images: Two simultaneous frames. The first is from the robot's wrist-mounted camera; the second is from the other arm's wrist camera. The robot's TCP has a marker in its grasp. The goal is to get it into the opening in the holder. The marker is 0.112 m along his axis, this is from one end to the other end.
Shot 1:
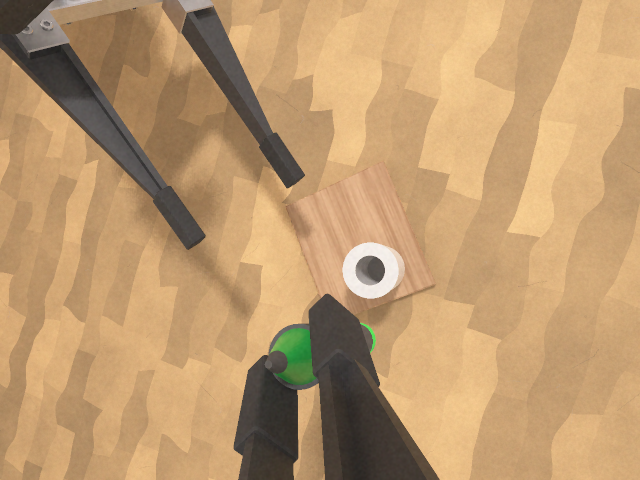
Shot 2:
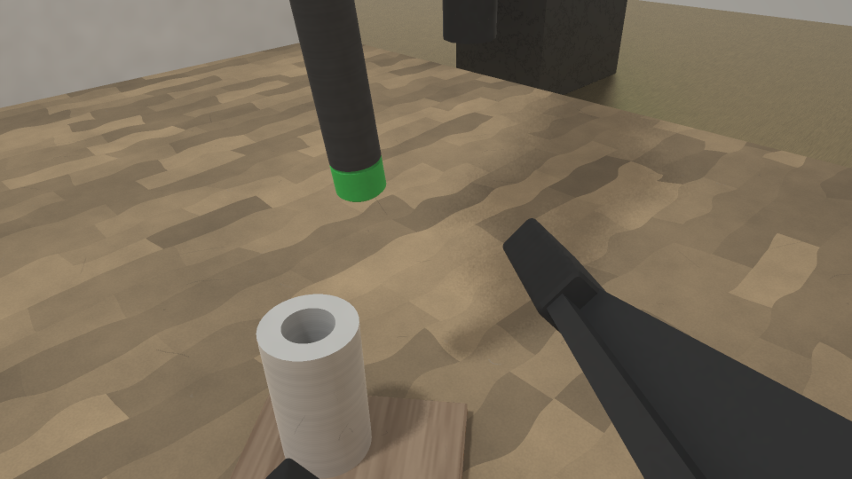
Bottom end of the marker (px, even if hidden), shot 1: (359, 339)
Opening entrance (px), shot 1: (370, 270)
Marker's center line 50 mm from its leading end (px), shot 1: (336, 346)
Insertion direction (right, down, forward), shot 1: [0.28, 0.03, 0.96]
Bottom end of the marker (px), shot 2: (361, 189)
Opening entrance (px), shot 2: (308, 325)
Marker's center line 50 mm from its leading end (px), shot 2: (327, 23)
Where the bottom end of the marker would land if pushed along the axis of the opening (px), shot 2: (369, 271)
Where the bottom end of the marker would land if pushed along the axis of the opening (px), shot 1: (369, 329)
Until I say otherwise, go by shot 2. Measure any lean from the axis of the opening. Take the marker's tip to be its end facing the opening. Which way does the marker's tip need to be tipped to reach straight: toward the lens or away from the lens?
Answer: Toward the lens, by 6°.
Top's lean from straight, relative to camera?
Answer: 6° toward the camera.
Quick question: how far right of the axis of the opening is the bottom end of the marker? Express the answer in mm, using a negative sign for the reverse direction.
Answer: 20.6
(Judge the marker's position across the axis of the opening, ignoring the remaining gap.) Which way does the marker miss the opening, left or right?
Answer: right
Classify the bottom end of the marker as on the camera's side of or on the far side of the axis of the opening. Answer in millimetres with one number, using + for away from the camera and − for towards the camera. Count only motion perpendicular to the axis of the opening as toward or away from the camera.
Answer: 23.2
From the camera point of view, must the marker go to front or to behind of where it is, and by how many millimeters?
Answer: To front, 23.2 mm
